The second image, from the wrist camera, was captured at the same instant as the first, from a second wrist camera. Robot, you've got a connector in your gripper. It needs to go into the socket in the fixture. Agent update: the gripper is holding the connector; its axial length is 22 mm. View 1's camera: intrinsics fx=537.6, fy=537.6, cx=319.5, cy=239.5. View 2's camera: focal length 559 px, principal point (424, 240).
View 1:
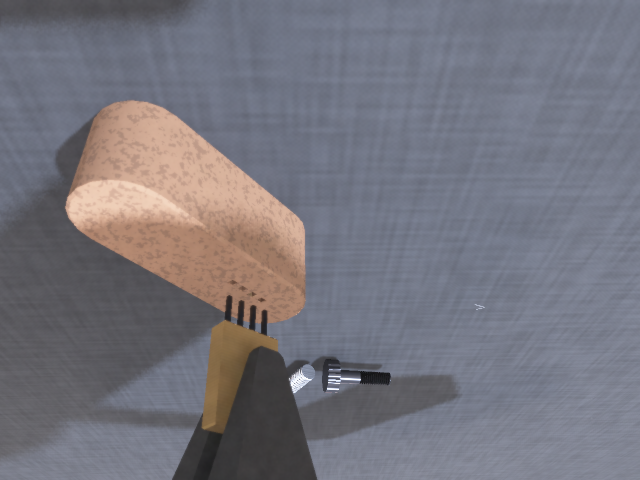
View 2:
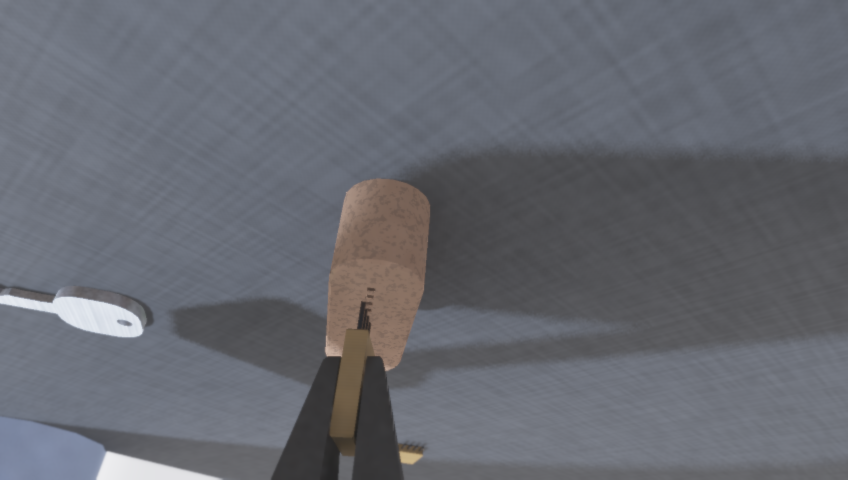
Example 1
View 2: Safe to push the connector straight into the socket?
Not yet. Roll the connector 11.5° clockwise, as seen from its rear end. Then guide it straight in.
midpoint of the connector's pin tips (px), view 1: (247, 303)
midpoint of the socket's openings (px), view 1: (247, 292)
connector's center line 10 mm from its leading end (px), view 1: (244, 356)
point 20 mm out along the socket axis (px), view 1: (240, 402)
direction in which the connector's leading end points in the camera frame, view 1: [-0.03, -0.80, 0.60]
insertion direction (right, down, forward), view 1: [-0.03, -0.80, 0.60]
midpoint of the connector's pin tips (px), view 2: (366, 313)
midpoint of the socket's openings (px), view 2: (369, 300)
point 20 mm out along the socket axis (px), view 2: (353, 414)
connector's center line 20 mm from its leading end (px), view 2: (349, 430)
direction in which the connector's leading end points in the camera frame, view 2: [0.07, -0.82, 0.57]
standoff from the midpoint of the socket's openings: 2 mm
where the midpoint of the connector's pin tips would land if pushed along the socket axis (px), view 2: (368, 300)
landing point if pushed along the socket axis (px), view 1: (248, 291)
